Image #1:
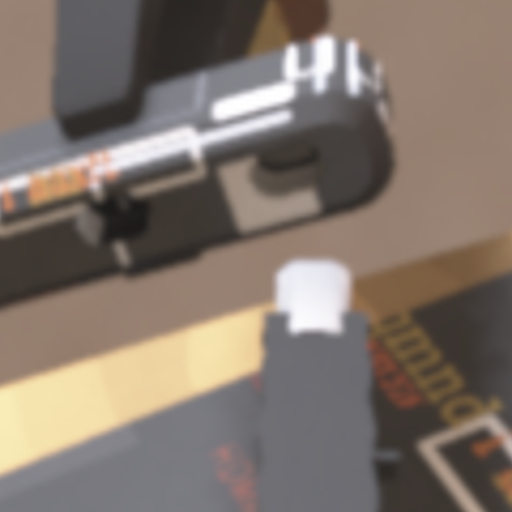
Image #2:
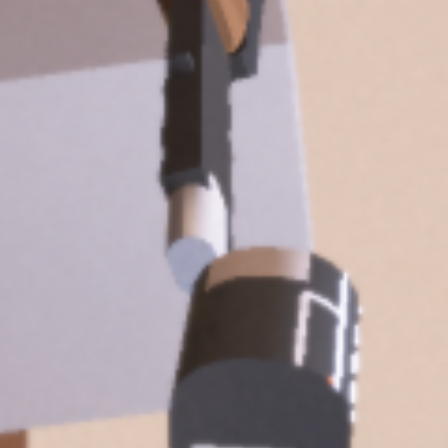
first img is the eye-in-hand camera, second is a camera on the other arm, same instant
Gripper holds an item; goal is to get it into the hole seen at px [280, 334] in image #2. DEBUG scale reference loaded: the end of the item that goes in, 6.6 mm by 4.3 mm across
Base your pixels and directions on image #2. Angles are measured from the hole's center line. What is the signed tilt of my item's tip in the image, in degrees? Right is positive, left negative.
6°

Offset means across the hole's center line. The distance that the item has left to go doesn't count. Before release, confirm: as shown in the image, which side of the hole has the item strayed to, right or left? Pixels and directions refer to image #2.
Left

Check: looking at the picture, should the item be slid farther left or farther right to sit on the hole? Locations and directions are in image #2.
Farther right

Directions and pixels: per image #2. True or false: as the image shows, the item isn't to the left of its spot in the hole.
False

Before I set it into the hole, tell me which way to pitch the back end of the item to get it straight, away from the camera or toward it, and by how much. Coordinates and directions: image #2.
Toward the camera by 2°

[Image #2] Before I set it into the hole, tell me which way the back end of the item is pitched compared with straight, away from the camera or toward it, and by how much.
Away from the camera by 2°
